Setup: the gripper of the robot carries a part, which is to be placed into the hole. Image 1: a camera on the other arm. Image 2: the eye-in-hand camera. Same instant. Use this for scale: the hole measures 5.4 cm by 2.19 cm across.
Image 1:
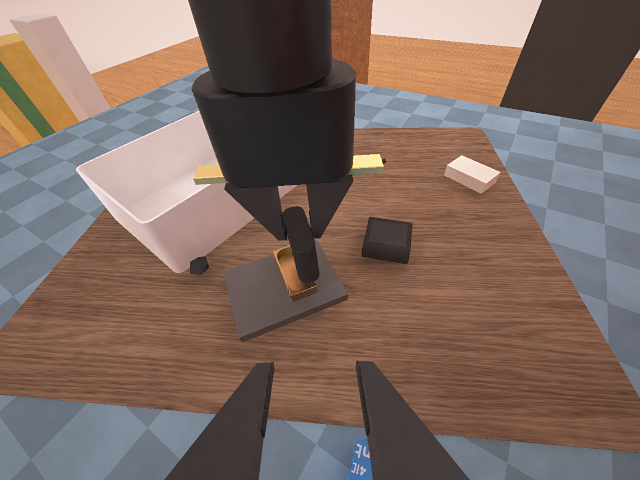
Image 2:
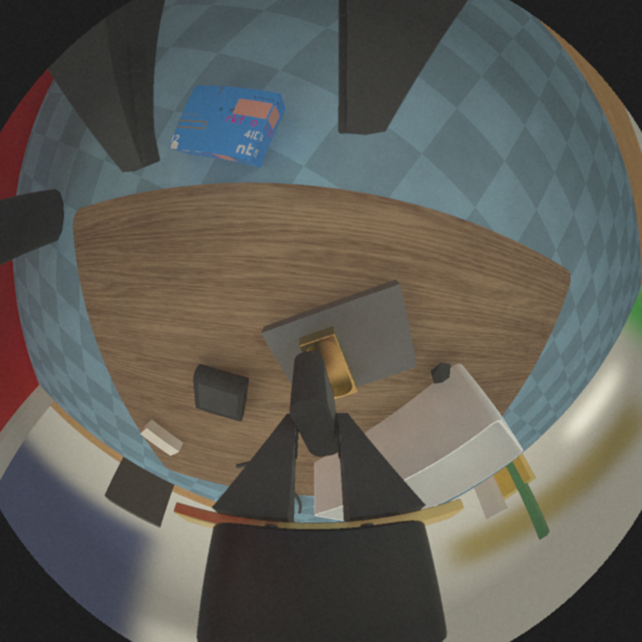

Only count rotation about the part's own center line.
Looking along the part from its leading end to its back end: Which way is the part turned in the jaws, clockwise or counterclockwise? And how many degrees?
13.9 degrees clockwise
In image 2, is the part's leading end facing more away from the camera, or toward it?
Away
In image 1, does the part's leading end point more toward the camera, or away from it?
Away
